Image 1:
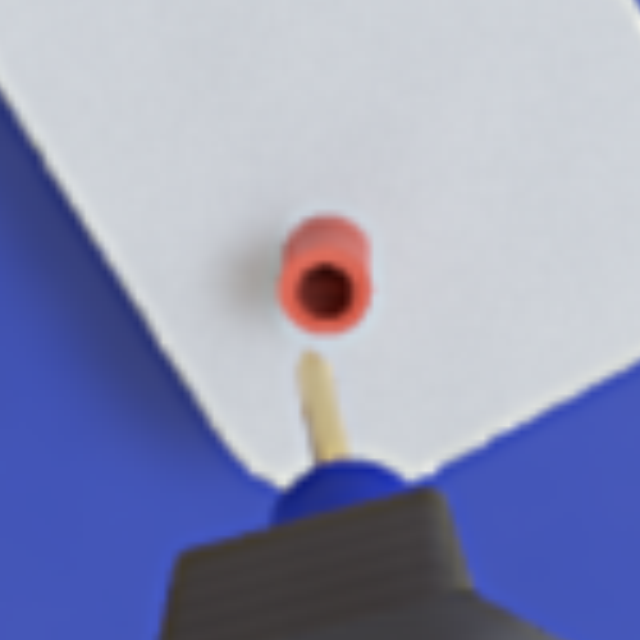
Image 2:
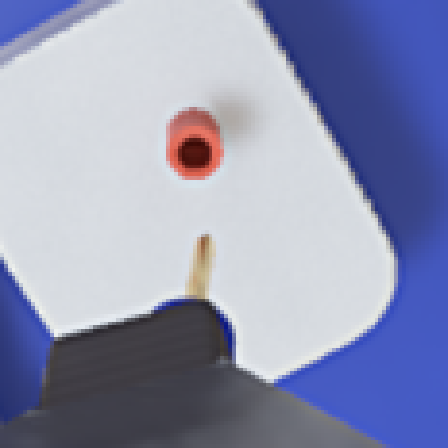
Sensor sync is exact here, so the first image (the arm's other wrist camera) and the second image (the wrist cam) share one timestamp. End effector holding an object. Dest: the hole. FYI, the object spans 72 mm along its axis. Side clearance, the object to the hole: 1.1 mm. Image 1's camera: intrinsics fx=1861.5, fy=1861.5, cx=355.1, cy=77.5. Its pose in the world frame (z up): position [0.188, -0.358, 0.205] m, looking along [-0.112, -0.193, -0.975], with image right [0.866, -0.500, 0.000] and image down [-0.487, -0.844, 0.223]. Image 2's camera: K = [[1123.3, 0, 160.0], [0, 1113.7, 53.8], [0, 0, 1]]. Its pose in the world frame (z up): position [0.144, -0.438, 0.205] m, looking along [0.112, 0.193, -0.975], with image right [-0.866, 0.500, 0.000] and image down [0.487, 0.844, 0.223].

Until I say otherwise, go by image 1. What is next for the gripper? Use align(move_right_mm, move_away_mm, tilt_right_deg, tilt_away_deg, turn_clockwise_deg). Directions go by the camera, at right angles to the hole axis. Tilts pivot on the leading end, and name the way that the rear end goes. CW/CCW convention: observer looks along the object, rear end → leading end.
align(1.0, 2.9, -6, 0, 0)
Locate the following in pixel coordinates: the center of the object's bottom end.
(308, 349)
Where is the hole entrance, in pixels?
(325, 292)
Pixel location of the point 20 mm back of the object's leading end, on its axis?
(337, 485)
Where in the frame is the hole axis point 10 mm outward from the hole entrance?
(323, 339)
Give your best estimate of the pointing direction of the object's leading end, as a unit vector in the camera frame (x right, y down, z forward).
[-0.11, -0.23, 0.97]
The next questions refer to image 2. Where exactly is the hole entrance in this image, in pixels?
(194, 153)
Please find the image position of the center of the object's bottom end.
(207, 233)
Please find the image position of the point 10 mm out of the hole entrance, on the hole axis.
(197, 180)
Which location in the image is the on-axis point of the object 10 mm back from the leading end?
(200, 270)
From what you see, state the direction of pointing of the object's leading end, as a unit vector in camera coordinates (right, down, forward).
[0.11, -0.21, 0.97]
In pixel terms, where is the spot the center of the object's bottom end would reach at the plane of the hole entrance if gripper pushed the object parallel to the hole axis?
(201, 175)
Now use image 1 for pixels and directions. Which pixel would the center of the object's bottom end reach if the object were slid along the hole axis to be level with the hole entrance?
(314, 255)
